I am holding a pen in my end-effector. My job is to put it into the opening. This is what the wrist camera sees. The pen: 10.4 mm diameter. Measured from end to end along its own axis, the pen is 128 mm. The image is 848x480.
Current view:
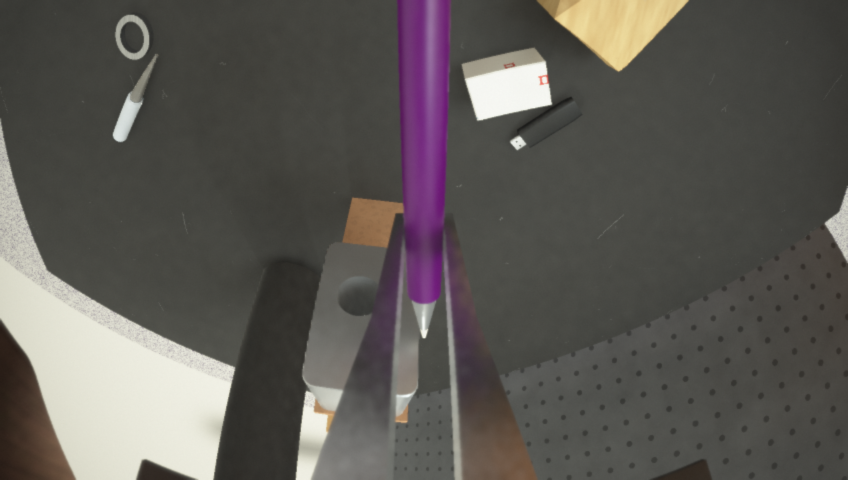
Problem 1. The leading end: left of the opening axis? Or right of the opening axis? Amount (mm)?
Right, 26 mm

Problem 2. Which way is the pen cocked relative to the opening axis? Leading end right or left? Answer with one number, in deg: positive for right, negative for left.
10

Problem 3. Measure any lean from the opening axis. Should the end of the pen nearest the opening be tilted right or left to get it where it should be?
left

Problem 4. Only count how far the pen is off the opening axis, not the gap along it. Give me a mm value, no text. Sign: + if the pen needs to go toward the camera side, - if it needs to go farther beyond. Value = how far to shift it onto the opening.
-14

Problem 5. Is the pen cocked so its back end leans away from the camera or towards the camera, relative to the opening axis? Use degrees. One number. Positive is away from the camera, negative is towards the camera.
11

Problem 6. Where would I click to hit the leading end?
(424, 337)

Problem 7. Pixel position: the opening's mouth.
(359, 295)

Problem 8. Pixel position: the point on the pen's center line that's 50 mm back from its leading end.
(424, 225)

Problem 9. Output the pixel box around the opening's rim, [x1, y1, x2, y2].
[336, 276, 382, 316]

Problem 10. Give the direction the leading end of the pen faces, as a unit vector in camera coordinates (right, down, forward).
[0.00, 0.78, 0.62]

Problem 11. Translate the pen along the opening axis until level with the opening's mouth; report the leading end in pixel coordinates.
(423, 339)
